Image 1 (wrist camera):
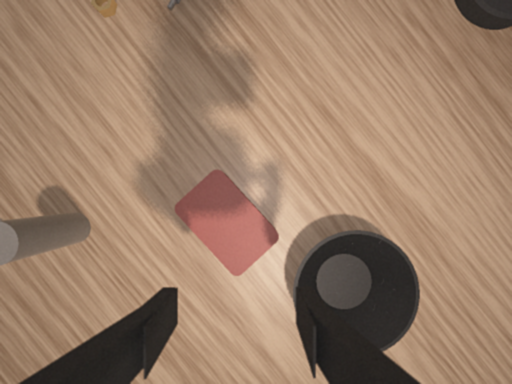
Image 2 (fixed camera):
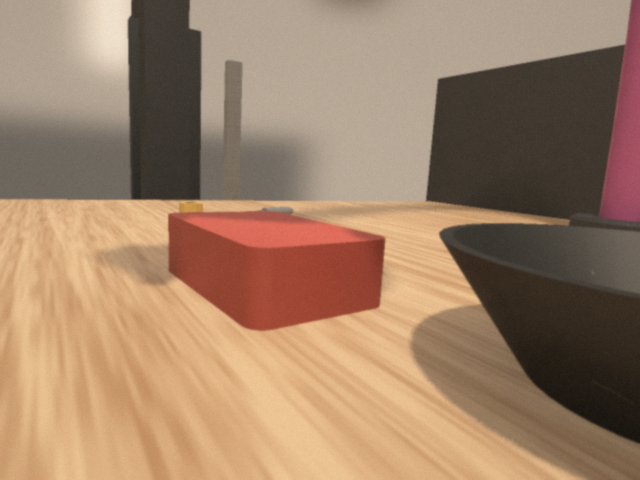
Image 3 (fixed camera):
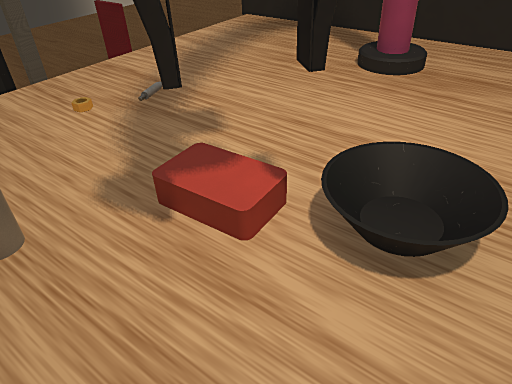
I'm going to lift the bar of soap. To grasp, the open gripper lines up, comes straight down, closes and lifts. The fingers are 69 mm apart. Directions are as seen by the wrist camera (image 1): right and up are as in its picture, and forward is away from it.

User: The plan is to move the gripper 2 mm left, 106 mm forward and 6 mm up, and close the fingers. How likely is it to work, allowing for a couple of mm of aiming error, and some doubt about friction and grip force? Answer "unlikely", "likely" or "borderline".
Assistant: unlikely

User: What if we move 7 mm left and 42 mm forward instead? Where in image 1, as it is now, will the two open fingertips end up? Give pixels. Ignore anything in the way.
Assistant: [186, 280] and [277, 279]

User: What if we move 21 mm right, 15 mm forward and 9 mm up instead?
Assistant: [217, 281] and [324, 281]

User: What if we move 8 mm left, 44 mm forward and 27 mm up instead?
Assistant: [185, 243] and [275, 243]

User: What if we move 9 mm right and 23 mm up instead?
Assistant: [193, 267] and [311, 266]
